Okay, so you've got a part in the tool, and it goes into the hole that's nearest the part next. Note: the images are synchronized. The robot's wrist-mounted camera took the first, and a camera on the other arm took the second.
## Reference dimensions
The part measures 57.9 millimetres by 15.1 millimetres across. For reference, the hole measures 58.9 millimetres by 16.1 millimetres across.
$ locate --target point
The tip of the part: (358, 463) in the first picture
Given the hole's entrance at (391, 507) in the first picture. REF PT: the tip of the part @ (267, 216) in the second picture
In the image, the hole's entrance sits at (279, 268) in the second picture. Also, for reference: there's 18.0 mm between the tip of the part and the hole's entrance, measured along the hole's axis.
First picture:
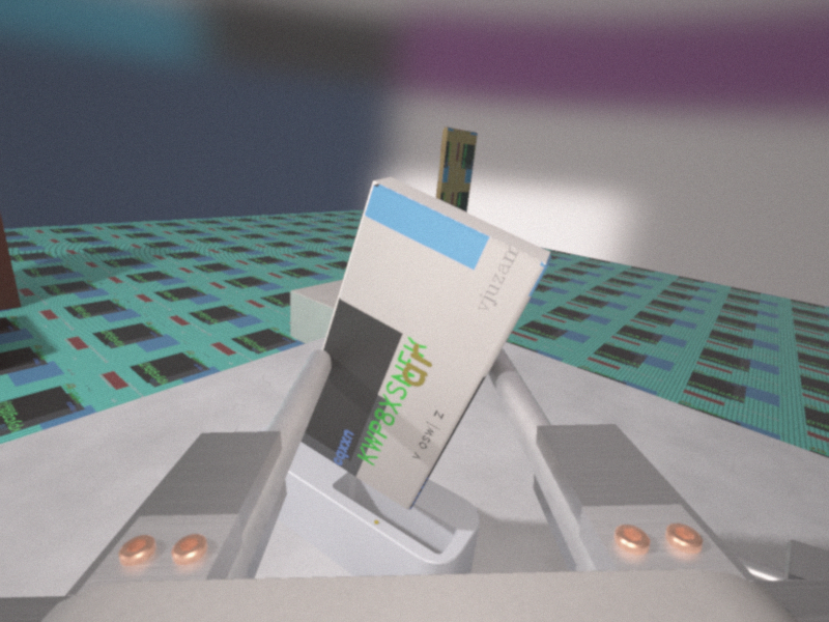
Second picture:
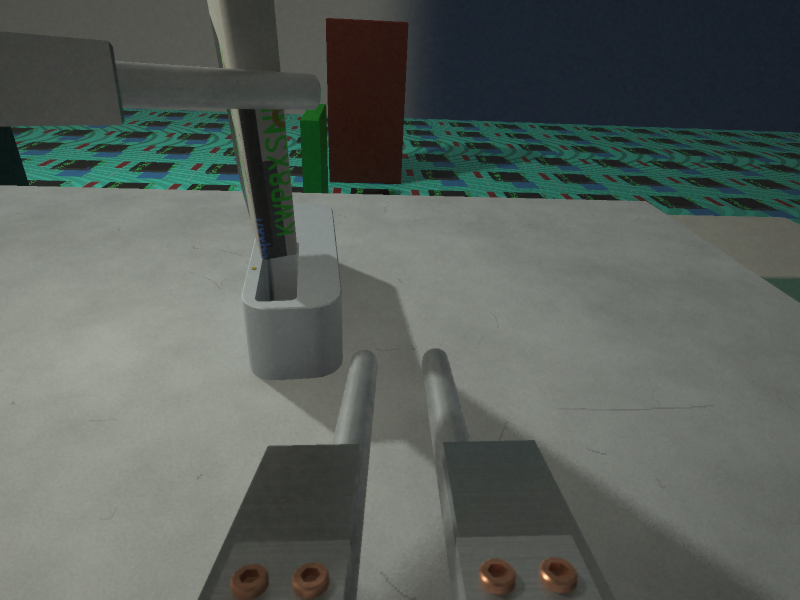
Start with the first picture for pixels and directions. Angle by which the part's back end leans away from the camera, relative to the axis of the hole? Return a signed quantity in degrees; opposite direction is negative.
-11

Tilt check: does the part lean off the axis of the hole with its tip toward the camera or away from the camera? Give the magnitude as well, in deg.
away, 11 degrees

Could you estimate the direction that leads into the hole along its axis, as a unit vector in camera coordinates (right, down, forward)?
[-0.09, 0.94, 0.33]

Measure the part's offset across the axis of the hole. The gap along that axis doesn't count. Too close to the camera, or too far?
Too far.

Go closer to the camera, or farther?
Closer.

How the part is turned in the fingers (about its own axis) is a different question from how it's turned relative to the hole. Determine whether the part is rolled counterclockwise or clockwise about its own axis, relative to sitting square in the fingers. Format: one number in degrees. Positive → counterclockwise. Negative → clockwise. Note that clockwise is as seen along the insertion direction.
-24

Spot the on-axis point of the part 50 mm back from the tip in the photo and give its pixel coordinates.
(394, 379)

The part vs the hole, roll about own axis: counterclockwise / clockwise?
counterclockwise

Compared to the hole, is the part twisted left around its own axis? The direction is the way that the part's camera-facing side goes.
no

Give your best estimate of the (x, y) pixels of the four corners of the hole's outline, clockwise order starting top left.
(329, 486), (353, 467), (459, 530), (440, 556)

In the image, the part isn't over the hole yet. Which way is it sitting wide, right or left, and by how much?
Left, 16.0 mm

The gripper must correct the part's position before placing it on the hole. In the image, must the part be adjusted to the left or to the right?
To the right

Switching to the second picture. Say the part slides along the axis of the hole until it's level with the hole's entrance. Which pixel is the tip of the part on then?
(270, 253)

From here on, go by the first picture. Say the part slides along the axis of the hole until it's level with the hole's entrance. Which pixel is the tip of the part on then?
(356, 496)

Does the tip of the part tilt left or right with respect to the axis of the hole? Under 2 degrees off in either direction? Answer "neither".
left

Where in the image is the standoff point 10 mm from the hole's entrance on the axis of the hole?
(393, 488)

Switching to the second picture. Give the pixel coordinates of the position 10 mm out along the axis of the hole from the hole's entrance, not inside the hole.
(277, 247)
